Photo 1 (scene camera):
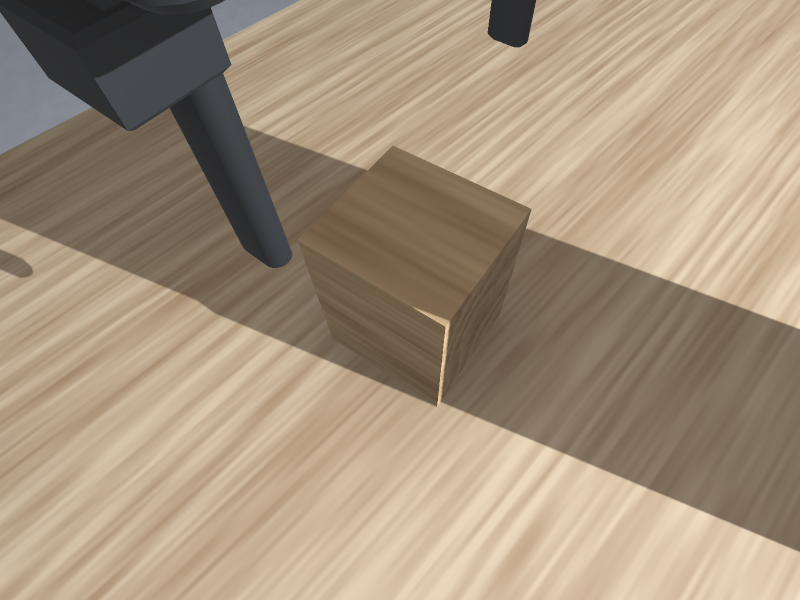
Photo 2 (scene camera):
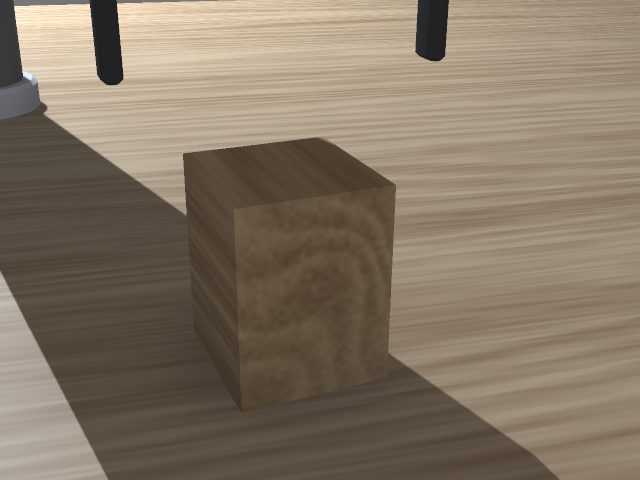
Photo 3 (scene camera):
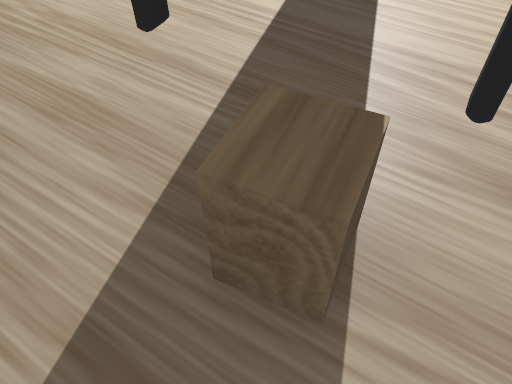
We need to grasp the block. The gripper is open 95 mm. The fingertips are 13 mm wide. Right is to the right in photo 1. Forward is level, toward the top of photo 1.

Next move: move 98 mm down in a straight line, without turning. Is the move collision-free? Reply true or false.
false
